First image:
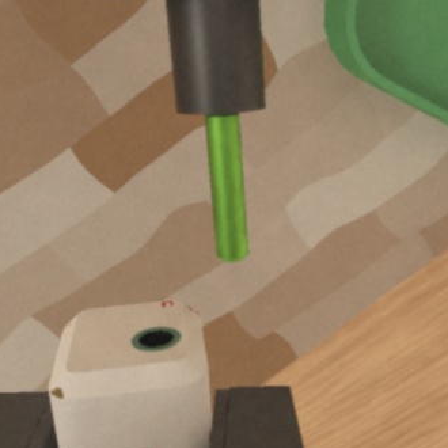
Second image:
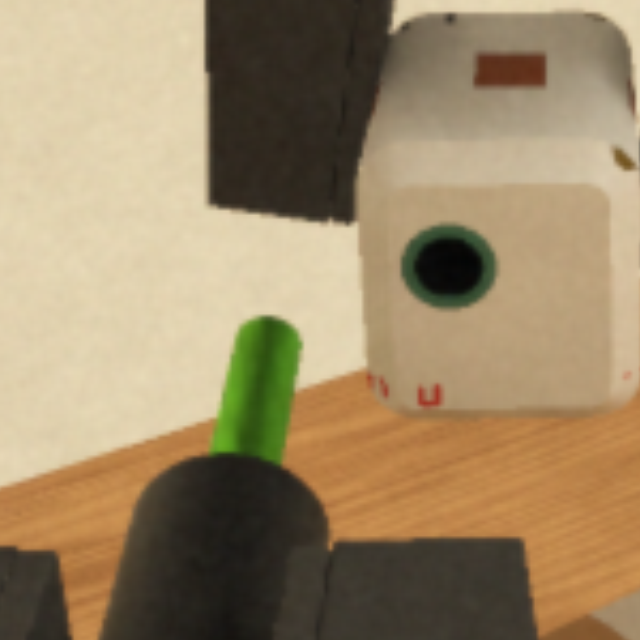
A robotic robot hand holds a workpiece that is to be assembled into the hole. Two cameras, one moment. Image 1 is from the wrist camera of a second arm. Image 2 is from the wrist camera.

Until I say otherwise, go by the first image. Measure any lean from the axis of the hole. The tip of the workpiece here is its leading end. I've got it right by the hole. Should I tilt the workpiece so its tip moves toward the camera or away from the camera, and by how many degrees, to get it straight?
Tip away from the camera, 4°
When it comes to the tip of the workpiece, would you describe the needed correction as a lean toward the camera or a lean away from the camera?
Away
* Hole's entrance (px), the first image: x=156, y=338
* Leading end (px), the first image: x=233, y=258
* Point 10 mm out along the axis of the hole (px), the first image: x=148, y=266
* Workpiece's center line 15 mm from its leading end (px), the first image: x=223, y=136
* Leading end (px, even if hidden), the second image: x=269, y=338
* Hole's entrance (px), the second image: x=448, y=267
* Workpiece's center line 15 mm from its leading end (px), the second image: x=238, y=495
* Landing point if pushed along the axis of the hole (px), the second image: x=290, y=258
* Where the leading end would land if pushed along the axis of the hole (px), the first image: x=236, y=332
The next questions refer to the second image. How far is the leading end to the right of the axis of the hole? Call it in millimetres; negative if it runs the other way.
-10.1
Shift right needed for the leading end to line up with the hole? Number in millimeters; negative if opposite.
10.1
